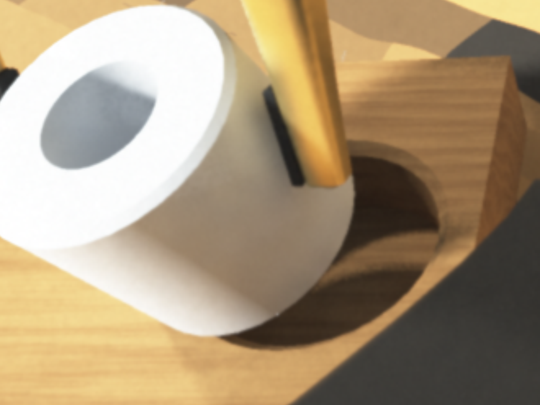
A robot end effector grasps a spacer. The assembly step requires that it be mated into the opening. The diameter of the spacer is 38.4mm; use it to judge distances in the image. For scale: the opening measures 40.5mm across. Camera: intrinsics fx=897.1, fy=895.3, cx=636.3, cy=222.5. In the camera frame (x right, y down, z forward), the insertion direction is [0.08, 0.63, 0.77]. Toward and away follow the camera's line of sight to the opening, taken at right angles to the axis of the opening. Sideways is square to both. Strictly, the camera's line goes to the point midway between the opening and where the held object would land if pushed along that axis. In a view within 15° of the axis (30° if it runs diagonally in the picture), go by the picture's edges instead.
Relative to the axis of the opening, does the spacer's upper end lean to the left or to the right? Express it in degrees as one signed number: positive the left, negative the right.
+14
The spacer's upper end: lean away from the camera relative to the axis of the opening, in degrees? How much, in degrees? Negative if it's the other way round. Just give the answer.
-4
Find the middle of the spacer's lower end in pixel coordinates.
(244, 224)
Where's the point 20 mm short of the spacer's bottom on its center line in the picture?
(160, 160)
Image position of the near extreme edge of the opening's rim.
(366, 314)
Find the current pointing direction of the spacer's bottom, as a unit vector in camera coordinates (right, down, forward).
[0.23, 0.46, 0.86]
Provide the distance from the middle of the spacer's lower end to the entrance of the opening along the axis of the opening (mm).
4.8
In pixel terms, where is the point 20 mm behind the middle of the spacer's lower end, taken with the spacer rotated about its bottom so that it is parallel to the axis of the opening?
(187, 137)
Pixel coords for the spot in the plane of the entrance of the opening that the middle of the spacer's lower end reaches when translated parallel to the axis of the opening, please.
(256, 242)
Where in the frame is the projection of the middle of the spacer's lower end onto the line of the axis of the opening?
(305, 217)
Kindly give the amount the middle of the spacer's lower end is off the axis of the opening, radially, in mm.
9.8
